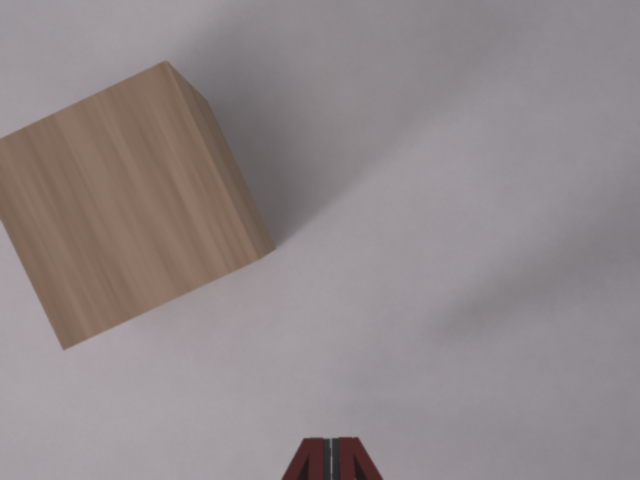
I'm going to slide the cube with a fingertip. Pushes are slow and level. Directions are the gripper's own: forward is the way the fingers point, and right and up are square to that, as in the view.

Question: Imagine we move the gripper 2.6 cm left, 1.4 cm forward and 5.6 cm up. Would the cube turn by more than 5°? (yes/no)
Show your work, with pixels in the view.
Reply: The push goes from [331, 445] to [216, 211].
In the view, it goes mostly up.
The center of mass is at [145, 208].
The push's line passes right of the center of mass.
Pushing up, right of the center of mass, turns it counterclockwise.
Answer: yes
